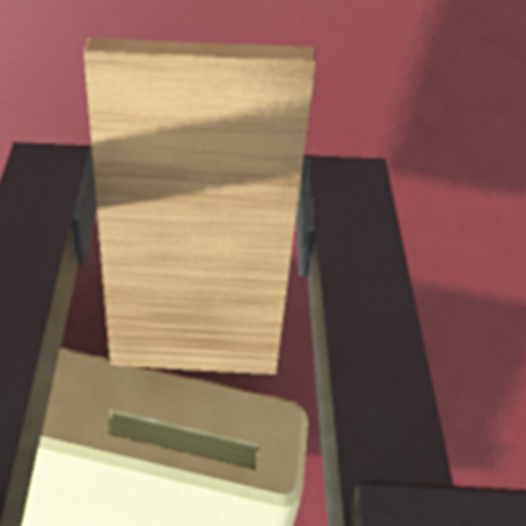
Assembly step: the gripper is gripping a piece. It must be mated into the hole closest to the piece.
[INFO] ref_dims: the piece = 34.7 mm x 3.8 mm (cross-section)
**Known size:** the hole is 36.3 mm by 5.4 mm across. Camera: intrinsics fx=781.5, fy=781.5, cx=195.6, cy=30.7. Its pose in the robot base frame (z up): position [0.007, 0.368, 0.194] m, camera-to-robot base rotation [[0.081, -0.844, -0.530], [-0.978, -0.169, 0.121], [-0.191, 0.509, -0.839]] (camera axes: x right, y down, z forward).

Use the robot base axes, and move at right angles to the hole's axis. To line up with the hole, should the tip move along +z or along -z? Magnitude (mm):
3.4 mm -z
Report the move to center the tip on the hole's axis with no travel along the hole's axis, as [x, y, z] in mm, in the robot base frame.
[0.0, 0.5, -3.4]
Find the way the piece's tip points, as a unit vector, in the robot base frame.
[-1.00, -0.06, -0.07]
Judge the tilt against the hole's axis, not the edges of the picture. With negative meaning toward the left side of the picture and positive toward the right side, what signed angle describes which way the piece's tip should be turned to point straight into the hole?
-3°
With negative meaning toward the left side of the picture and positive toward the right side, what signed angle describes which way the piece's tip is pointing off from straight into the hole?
+3°
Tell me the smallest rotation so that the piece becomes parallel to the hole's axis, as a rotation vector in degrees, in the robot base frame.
[0, 4, -3]
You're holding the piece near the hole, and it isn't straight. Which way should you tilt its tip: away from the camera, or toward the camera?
toward
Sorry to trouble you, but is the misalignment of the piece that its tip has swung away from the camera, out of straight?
Yes
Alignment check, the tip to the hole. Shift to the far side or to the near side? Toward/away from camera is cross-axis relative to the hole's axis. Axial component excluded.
far side
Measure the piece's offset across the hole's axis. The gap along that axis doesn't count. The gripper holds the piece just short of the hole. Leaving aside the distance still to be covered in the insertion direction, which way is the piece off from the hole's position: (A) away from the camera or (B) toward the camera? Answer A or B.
B
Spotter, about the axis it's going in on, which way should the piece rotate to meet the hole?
Clockwise
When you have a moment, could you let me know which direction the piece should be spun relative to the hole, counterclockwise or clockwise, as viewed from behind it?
Clockwise
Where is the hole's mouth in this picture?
(182, 439)
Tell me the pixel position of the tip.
(193, 361)
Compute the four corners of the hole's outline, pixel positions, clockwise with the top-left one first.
(112, 411), (258, 446), (255, 468), (106, 432)
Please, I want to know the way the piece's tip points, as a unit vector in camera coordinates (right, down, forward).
[-0.01, 0.82, 0.58]
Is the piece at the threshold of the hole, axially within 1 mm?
no
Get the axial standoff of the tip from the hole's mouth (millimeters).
35.0
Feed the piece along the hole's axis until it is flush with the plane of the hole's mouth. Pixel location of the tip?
(181, 453)
